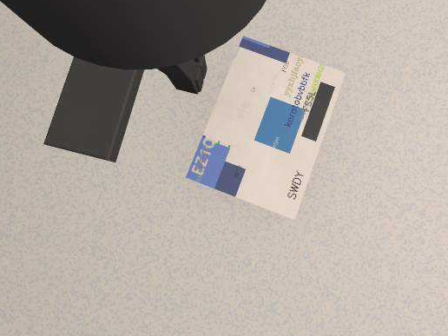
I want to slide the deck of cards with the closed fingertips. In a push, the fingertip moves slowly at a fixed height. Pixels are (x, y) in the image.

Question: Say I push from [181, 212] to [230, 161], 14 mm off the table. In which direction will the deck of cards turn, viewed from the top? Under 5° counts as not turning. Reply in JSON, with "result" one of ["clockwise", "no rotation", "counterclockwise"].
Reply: {"result": "no rotation"}
